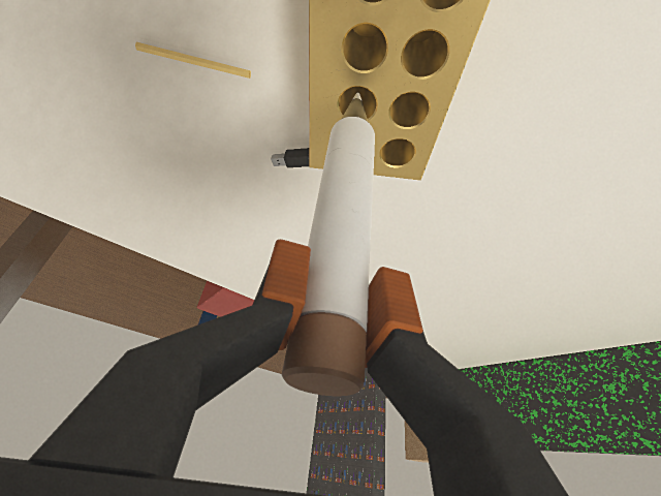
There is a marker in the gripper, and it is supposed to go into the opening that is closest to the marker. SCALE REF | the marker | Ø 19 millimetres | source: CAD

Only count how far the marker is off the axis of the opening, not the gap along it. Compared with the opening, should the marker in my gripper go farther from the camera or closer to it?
It should go farther from the camera.
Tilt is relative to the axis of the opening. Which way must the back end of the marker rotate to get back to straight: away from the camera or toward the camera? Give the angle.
Away from the camera, 4°
